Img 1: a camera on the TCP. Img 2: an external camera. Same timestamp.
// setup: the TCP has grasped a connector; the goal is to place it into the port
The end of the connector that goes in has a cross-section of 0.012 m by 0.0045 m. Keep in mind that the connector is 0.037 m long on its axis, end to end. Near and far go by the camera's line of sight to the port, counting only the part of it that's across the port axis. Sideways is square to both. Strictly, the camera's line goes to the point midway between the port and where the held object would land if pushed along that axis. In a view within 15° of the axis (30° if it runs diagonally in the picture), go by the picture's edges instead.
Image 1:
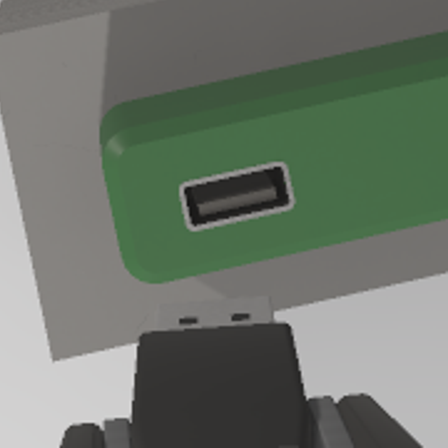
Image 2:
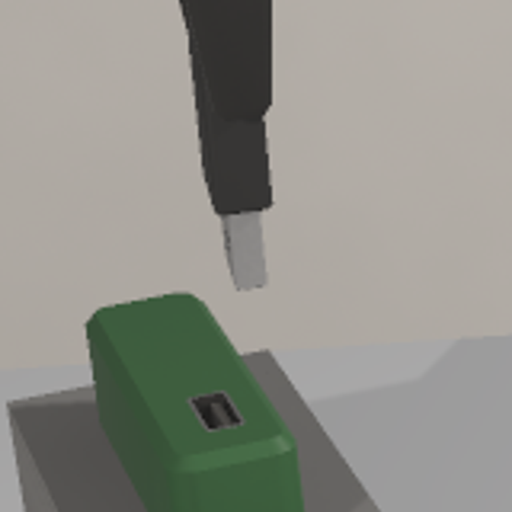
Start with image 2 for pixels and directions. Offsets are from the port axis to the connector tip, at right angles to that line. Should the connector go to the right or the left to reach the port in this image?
The left
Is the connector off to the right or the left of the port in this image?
The right
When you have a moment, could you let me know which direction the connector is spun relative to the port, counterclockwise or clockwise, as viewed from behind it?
Clockwise
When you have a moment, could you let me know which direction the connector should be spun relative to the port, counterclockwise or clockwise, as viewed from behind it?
Counterclockwise
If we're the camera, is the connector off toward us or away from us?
toward us
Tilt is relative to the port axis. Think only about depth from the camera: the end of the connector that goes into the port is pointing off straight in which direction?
Away from the camera
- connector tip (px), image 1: [215, 320]
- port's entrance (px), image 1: [236, 196]
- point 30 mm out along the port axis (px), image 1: [272, 274]
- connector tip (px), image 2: [246, 271]
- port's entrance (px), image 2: [216, 411]
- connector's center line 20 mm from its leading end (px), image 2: [232, 139]
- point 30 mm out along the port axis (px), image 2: [189, 215]
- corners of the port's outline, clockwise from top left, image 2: [190, 399], [222, 392], [242, 423], [209, 430]
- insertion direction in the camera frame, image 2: [0.10, 0.89, 0.45]
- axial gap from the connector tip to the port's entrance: 22.7 mm
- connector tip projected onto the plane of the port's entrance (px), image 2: [265, 419]
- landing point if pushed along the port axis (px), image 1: [195, 255]
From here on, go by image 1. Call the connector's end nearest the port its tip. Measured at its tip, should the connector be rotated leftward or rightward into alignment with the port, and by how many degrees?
Leftward, 5°
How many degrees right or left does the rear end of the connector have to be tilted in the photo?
5° right.
